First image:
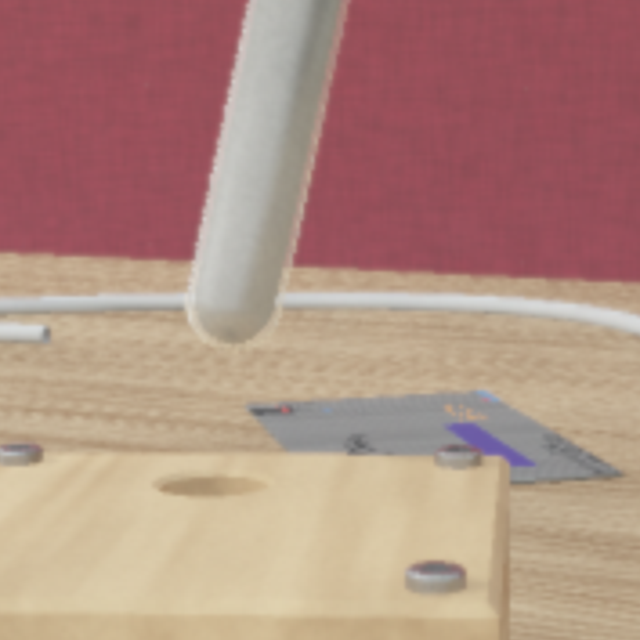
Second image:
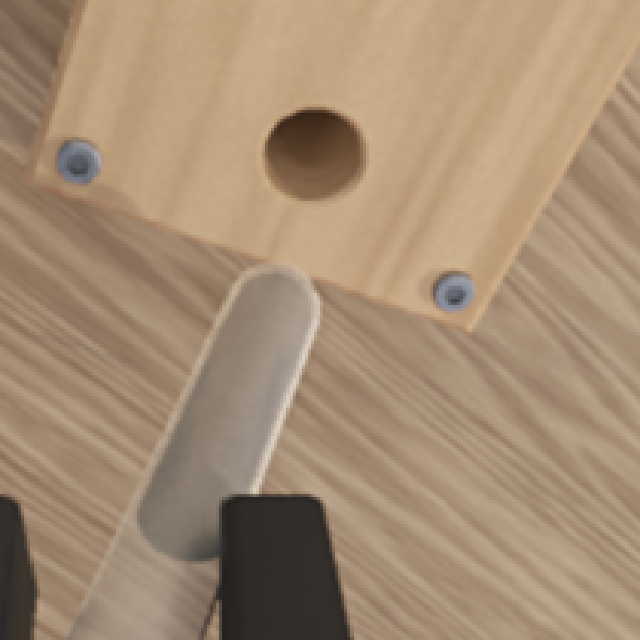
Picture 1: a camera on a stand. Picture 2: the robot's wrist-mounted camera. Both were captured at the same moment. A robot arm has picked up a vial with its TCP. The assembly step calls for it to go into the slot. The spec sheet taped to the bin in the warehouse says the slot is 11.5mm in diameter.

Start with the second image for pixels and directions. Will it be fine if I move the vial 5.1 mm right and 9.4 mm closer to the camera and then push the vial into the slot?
Not yet. Tilt the vial's back end 15 degrees right, pivoting on its tip. Then make that move, and push it straight in.
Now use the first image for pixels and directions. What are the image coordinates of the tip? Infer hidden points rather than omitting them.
(224, 350)
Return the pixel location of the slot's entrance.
(213, 482)
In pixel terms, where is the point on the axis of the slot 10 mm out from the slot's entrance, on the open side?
(210, 387)
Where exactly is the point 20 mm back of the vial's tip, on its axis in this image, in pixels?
(263, 165)
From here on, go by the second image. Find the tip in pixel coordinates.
(283, 286)
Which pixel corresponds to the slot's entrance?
(312, 157)
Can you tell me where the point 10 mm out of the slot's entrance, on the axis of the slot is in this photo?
(318, 194)
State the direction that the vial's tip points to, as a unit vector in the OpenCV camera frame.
[0.26, -0.63, 0.74]
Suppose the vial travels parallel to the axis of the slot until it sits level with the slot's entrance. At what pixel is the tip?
(278, 236)
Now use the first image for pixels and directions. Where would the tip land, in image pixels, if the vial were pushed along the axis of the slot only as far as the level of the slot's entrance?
(227, 460)
